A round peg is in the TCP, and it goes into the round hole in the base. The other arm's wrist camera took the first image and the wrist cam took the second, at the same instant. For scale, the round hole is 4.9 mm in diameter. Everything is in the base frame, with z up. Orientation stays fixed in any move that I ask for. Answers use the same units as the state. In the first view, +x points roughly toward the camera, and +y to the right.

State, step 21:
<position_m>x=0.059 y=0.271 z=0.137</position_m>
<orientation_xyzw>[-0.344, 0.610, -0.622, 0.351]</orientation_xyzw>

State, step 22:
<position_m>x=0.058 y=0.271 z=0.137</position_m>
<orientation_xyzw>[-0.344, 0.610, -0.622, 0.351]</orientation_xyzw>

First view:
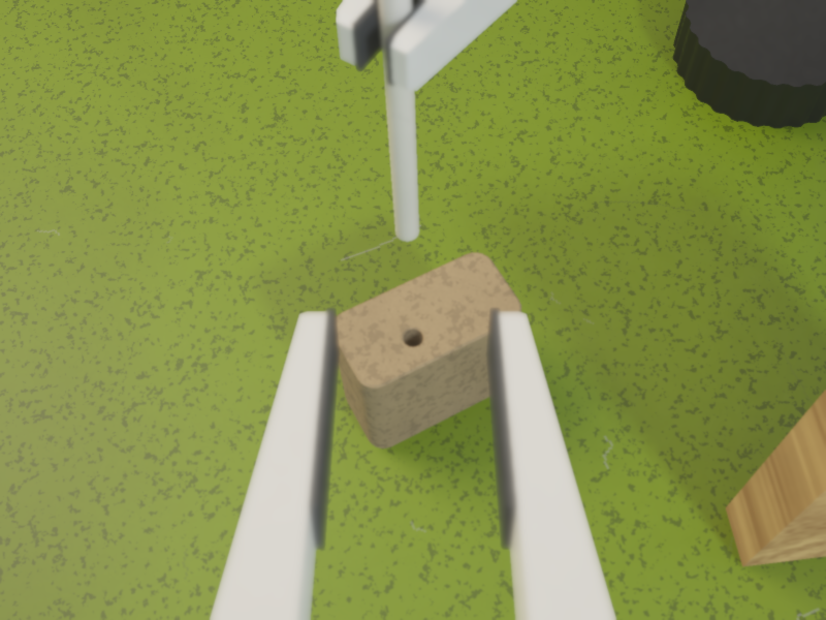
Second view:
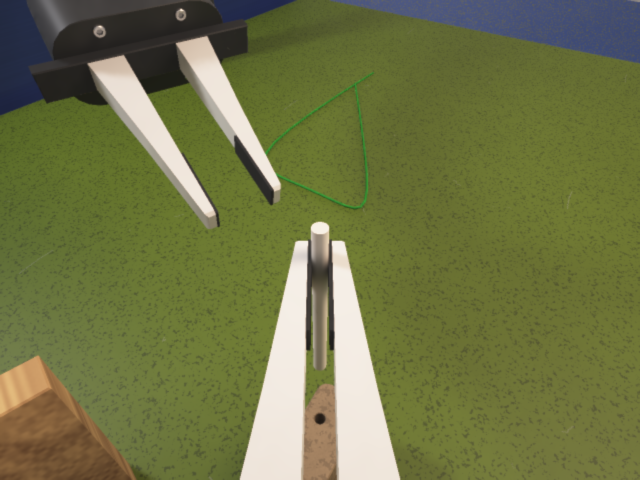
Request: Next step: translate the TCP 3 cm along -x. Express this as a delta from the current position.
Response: x=-0.030 y=0.000 z=0.000
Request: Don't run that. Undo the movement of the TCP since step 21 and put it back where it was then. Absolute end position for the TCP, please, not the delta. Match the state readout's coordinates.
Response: x=0.059 y=0.271 z=0.137
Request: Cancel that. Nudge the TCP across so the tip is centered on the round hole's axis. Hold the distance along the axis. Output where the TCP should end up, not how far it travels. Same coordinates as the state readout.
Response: x=0.058 y=0.271 z=0.137
